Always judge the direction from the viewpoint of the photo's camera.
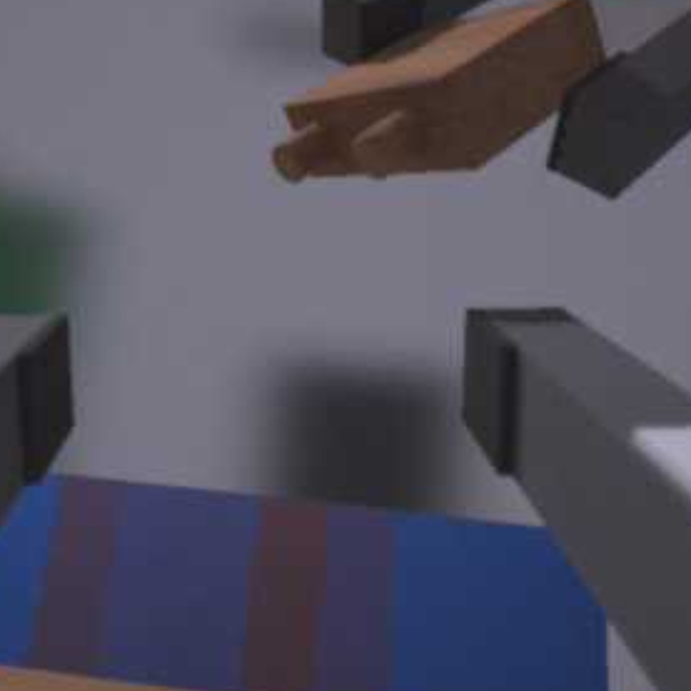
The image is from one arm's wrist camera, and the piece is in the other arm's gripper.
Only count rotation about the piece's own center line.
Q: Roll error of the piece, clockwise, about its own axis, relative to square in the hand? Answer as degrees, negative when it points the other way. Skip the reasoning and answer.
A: -32
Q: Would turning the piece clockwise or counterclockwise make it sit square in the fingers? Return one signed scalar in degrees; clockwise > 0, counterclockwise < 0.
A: 32
